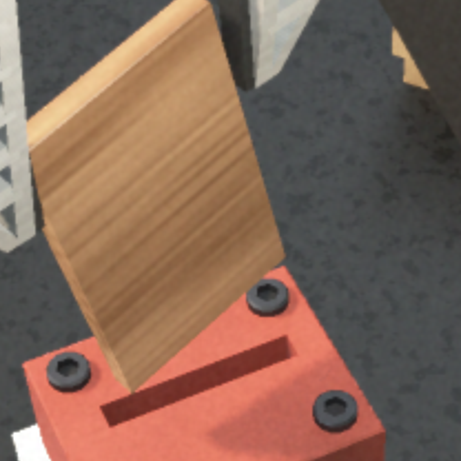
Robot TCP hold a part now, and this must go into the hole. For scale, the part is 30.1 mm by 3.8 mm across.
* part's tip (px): (201, 318)
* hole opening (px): (199, 380)
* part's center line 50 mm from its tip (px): (110, 82)
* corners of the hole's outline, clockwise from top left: (98, 406), (286, 334), (298, 355), (109, 428)
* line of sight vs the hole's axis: 36°
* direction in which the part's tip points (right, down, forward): [0.18, 0.52, 0.84]
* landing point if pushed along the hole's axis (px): (207, 378)
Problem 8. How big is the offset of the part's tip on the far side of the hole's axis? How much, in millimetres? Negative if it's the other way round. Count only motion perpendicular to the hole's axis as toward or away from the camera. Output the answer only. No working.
0.2
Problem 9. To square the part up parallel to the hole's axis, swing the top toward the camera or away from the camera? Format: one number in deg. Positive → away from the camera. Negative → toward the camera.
3
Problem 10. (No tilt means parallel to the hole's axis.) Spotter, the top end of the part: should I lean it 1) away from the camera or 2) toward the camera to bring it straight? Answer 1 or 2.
1
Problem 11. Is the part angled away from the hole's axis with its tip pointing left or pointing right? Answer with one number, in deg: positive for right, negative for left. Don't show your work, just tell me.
9
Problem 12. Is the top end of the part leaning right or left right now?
Left
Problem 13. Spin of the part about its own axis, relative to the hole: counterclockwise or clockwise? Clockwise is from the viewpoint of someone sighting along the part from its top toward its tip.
counterclockwise
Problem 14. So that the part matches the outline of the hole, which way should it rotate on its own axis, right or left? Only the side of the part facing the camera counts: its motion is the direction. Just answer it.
left
